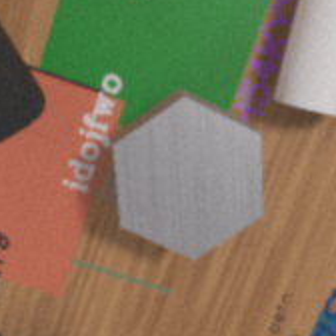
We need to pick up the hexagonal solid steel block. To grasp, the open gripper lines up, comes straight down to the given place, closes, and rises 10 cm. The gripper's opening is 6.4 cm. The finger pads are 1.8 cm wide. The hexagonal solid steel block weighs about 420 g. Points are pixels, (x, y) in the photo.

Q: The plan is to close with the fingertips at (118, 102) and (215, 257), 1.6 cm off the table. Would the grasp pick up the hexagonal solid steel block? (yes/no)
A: yes
